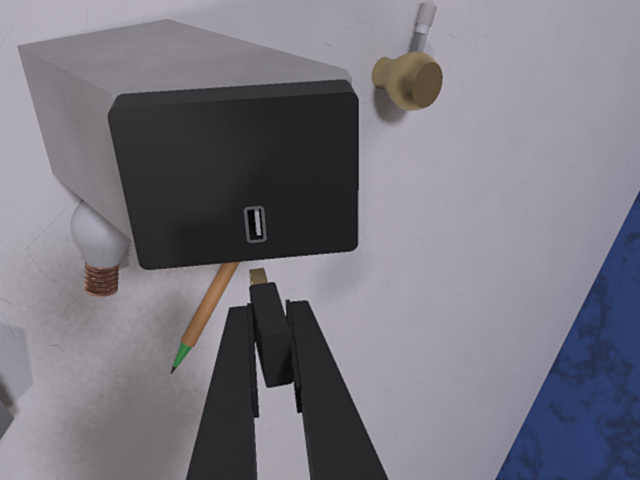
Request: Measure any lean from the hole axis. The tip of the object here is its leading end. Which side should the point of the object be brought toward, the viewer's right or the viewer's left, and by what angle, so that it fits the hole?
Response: The viewer's right, 6°
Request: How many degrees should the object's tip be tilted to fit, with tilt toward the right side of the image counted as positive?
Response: 6°
